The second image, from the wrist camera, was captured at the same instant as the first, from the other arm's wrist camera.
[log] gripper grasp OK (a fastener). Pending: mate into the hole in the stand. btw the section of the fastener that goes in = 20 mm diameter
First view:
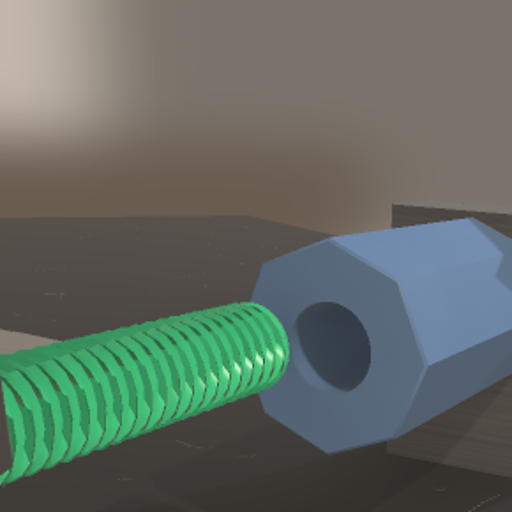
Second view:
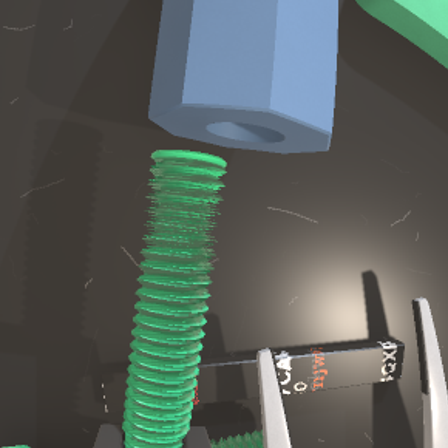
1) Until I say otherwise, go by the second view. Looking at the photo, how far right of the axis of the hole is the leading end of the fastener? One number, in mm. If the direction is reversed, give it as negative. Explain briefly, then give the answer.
Tip at (189, 156), hole at (245, 133)
Gap along the axis ≈ 8.8 mm
Pushed straight in, it lands at (193, 124)
Its miss has a component of 53.2 px left
Scale that way ≈ 3.89 px/mm
Offset = 53.2 / 3.89 = 13.7 mm
=> -13.7
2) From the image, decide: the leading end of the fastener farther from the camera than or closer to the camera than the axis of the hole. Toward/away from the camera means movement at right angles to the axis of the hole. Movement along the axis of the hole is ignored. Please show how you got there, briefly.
The second view: tip at (189, 156), hole at (245, 133)
The first view: tip at (254, 345), hole at (330, 348)
Let g be the gap along the axis, d the offset away from the second view's camera, and s the offset to the right in the second view
s ≈ -13.7 mm
In the second view it looks 7.8 mm out along the axis: 0.97 g + 0.22 d + 0.01 s = 7.8
In the first view it looks -5.9 mm across the axis (down is positive): 0.97 d + 0.26 s = -5.9
Solving: g = 8.7 mm, d = -2.4 mm
=> Closer
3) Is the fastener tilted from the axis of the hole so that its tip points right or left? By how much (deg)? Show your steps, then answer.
Tip at (189, 156)
50 mm back along its center line: (166, 343)
If it were straight, that would be at (166, 343)
The difference has a component of 0.0 px right
At about 3.67 px/mm, that's 0.0 / 3.67 = 0.0 mm
Its tail end leans asin(0.0 / 50) = 0° that way
=> 0°
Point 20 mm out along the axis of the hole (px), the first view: (276, 366)
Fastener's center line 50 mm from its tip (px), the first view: (75, 397)
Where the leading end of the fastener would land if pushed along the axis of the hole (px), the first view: (277, 338)
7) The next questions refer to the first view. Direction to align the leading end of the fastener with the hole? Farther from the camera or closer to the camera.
Closer
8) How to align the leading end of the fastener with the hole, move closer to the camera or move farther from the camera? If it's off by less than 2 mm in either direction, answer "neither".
Closer
